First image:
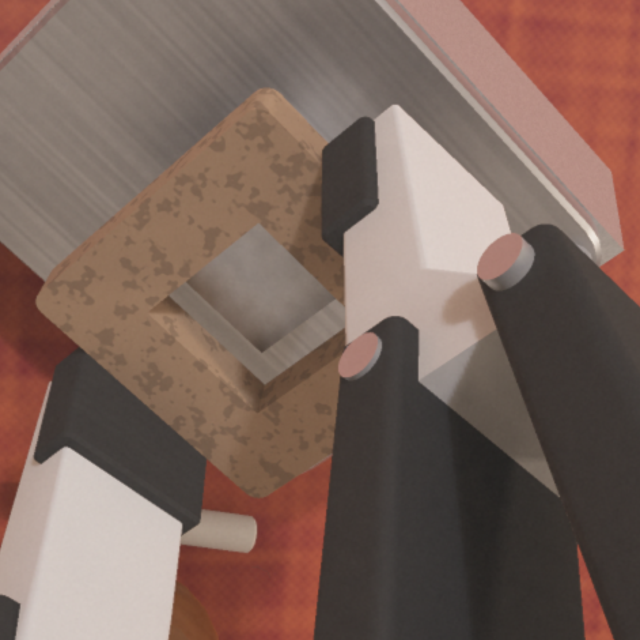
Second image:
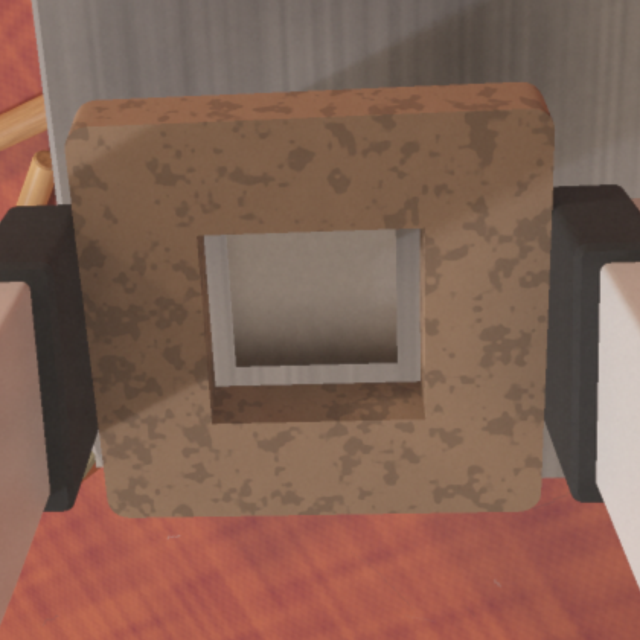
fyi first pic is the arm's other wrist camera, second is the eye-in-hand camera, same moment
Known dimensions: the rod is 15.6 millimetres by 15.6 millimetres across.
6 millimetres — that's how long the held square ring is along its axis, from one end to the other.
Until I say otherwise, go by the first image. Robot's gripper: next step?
It's lined up and straight, so slide it straight on.
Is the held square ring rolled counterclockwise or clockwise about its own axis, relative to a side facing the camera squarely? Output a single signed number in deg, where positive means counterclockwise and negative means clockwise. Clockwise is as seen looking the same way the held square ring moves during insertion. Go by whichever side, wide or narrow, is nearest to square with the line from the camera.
-32
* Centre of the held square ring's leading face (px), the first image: (265, 295)
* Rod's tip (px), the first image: (262, 281)
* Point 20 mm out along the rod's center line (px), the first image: (235, 372)
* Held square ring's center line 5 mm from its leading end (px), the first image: (259, 317)
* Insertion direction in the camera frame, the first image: [0.16, -0.54, 0.82]
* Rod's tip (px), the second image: (313, 294)
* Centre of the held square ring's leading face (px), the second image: (313, 294)
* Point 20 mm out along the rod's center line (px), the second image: (315, 415)
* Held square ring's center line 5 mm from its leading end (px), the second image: (314, 322)
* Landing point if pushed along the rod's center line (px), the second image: (313, 284)
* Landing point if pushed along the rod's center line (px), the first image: (268, 287)
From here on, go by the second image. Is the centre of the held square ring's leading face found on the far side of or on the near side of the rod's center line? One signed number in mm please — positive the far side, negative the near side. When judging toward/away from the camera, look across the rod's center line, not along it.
-1
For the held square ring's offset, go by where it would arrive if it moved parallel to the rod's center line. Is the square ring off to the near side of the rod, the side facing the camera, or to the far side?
near
